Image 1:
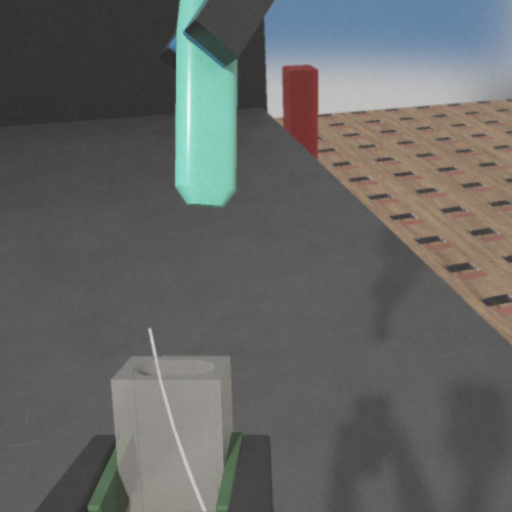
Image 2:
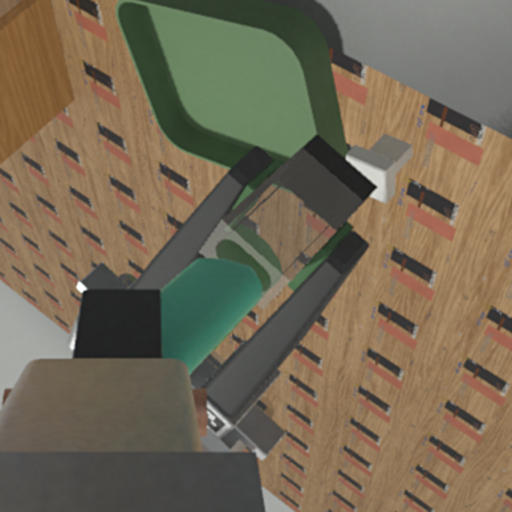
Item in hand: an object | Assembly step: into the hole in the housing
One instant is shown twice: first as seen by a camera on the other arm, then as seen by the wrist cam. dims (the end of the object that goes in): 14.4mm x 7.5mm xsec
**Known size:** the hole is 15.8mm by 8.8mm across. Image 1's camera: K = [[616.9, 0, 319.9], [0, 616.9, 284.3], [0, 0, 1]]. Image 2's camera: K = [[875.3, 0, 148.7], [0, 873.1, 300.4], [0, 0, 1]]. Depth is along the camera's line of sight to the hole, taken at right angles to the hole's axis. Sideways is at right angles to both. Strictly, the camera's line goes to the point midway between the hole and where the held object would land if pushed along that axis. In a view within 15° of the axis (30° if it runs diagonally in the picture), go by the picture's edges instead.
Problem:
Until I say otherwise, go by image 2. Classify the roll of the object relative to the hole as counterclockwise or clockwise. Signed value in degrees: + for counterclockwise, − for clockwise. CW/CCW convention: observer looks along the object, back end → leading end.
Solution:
31
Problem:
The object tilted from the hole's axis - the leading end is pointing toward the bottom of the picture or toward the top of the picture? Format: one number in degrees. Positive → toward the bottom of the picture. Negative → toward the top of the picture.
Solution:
1
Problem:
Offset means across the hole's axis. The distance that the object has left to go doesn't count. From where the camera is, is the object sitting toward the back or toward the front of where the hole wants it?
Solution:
front
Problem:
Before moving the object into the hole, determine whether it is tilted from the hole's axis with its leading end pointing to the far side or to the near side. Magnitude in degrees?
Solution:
far side, 13 deg
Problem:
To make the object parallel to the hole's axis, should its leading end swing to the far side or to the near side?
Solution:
near side
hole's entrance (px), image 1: (173, 367)
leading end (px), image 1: (206, 205)
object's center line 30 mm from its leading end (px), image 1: (207, 78)
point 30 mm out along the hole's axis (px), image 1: (165, 215)
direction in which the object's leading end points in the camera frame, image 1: [-0.01, 1.00, -0.01]
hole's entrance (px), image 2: (242, 265)
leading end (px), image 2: (234, 272)
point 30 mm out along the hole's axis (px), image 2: (165, 341)
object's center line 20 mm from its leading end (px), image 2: (182, 322)
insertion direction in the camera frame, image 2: [0.60, -0.55, 0.58]
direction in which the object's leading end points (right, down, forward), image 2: [0.50, -0.44, 0.75]
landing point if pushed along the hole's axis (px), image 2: (313, 195)
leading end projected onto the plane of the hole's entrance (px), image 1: (210, 324)
